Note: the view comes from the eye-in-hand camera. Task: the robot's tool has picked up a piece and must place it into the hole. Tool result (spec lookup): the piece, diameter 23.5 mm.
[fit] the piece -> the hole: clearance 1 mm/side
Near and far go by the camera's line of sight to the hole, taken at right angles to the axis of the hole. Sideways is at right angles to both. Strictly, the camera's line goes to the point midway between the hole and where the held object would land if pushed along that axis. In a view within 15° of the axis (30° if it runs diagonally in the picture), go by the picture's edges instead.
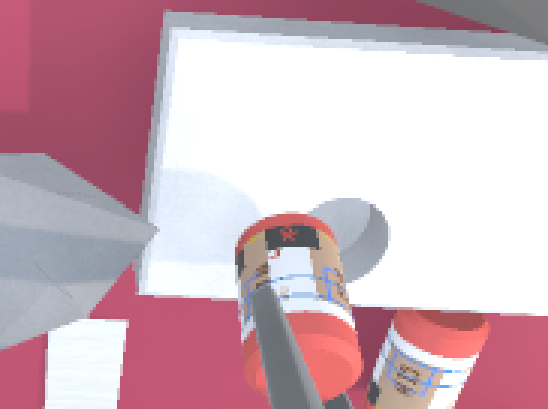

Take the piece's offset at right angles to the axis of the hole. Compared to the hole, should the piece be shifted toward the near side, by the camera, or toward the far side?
Toward the far side, 11.7 mm.
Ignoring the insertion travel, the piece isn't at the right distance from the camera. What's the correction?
Move it farther from the camera.
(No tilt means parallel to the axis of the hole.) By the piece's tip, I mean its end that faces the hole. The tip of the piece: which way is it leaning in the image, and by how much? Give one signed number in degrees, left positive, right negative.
-11°
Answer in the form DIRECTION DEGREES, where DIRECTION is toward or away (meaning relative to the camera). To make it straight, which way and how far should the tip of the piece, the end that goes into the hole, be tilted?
away 9
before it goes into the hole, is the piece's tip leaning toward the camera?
yes
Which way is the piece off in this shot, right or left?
It's off to the left.
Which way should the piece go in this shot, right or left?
It should go right.
